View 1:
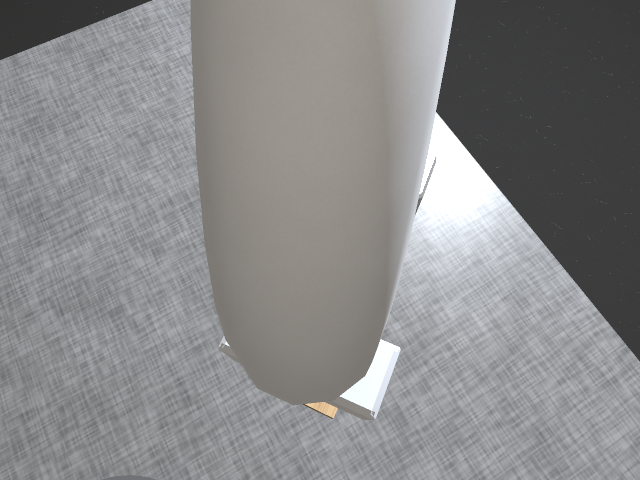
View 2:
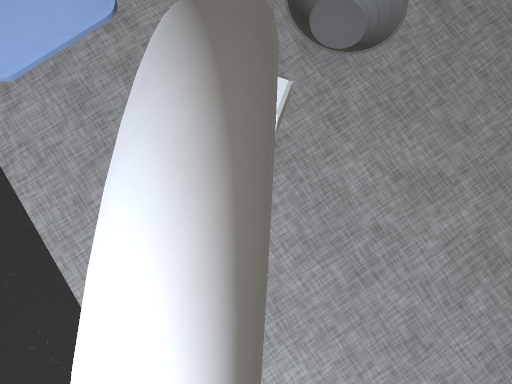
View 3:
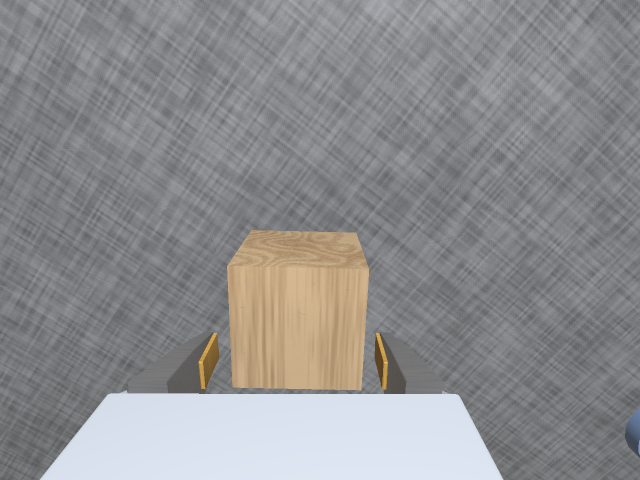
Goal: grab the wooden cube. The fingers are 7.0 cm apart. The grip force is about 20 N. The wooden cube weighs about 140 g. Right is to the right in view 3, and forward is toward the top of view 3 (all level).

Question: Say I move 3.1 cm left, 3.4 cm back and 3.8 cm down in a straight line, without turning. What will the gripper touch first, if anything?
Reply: The wooden cube
